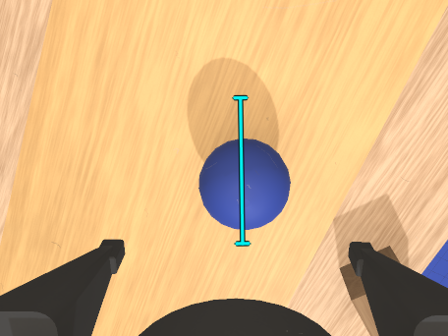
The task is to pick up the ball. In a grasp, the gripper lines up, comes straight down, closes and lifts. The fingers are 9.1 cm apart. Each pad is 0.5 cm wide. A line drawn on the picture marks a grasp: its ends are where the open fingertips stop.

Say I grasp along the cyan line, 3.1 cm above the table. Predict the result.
It's held firmly, and lifts cleanly.
